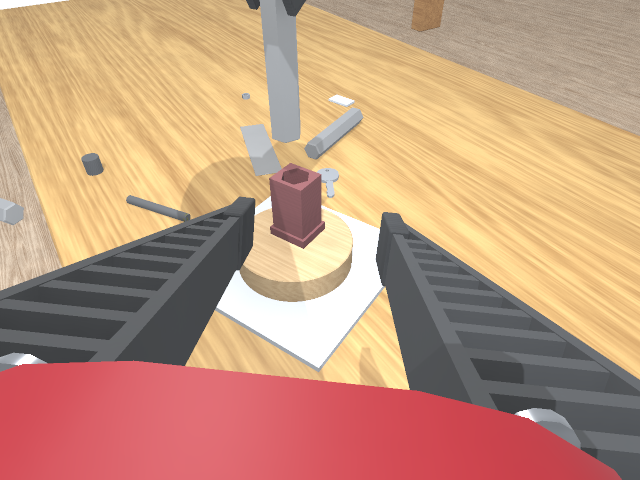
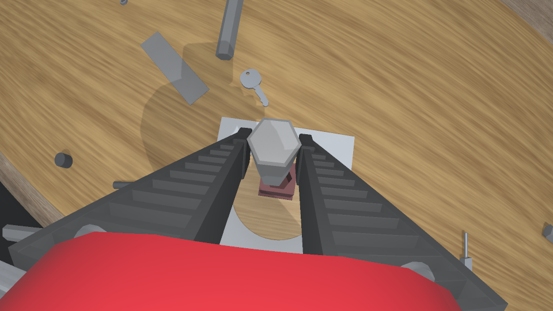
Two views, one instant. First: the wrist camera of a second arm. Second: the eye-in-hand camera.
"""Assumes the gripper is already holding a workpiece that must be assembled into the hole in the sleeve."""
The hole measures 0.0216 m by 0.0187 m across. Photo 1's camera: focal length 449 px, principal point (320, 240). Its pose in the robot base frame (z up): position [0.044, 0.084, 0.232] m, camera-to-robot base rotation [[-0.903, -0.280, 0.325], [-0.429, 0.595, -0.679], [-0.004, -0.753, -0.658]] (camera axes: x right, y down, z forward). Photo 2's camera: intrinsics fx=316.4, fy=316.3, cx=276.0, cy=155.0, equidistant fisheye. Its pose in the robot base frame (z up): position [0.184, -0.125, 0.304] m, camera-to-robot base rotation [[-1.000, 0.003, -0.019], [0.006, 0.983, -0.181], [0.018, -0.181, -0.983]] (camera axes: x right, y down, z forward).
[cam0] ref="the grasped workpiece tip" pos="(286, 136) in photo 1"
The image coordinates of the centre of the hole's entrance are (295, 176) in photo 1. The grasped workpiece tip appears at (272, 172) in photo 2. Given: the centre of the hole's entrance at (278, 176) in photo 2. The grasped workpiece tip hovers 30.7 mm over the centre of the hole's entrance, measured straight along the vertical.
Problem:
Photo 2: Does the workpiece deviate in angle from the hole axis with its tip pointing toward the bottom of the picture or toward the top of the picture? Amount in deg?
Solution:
Up, 1 deg
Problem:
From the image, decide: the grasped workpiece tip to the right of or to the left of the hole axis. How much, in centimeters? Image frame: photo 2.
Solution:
Left, 0.49 cm
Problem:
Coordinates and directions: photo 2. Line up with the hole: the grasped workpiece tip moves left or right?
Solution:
Right
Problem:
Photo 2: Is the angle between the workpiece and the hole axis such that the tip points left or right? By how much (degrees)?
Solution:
0 deg
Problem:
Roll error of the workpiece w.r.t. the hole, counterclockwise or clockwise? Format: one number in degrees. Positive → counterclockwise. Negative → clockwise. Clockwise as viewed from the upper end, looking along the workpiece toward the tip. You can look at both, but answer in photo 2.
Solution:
3
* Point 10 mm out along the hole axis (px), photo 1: (294, 164)
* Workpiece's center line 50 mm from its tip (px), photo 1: (281, 61)
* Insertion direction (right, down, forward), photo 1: [0.00, 0.75, 0.66]
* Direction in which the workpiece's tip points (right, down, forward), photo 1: [0.01, 0.75, 0.67]
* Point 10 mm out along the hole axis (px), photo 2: (279, 175)
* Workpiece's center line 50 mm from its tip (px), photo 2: (273, 161)
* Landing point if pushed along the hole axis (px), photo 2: (272, 177)
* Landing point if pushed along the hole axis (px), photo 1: (289, 175)
